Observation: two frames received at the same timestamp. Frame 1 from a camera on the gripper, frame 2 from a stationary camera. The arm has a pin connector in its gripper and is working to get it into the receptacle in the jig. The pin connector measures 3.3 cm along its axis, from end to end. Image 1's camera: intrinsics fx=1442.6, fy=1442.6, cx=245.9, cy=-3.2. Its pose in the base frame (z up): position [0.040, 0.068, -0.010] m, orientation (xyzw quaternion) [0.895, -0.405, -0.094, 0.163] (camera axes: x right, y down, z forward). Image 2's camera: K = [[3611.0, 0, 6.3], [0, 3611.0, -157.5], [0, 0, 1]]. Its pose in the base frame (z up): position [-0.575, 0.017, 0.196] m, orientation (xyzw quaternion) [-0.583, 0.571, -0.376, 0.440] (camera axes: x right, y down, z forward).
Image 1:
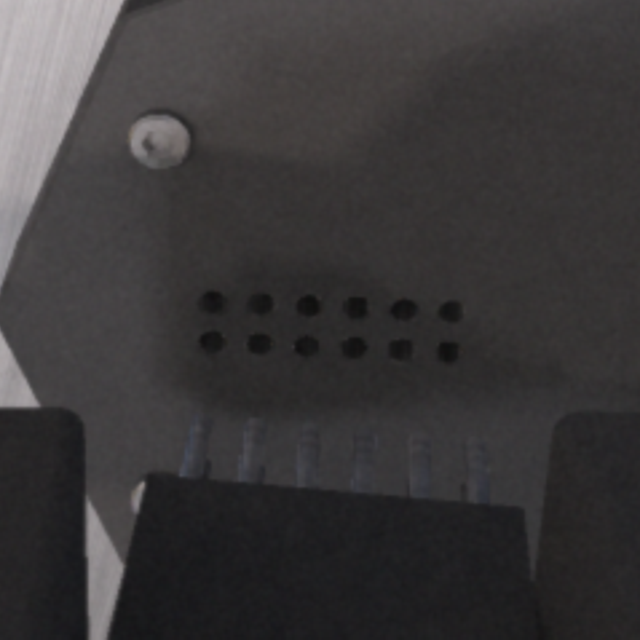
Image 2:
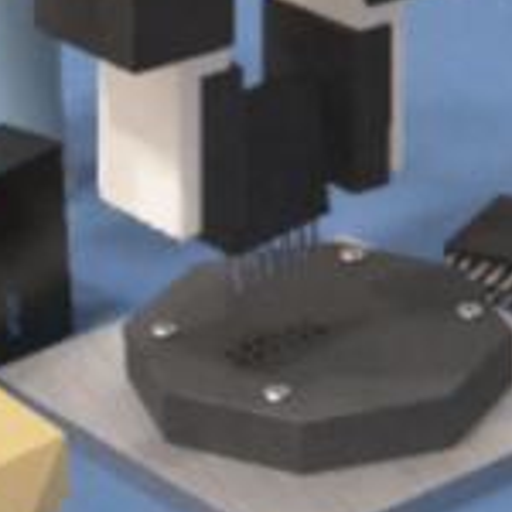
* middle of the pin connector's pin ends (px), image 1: (336,455)
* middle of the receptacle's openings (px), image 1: (331,328)
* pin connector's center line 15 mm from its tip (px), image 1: (324,634)
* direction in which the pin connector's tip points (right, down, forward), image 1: [0.10, -0.36, 0.93]
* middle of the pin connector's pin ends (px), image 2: (272,268)
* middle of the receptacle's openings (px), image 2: (275,342)
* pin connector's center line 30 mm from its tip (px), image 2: (256,114)
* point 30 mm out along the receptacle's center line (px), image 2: (268,186)
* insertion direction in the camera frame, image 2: [0.06, 0.94, 0.33]
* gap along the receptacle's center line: 14.2 mm
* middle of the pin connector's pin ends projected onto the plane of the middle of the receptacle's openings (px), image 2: (275,341)
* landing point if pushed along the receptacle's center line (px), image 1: (332,327)
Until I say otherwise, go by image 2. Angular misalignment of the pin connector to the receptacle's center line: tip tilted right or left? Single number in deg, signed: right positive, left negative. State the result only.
+3
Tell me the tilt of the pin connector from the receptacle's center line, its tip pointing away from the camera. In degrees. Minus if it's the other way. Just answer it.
+2
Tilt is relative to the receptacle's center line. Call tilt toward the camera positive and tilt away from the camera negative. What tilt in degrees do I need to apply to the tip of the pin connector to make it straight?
+2°
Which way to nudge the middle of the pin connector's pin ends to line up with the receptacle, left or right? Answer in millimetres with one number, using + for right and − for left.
0.0
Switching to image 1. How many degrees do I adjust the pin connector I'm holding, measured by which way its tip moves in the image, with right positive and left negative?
-4°
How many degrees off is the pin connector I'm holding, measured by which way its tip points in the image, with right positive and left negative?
4°
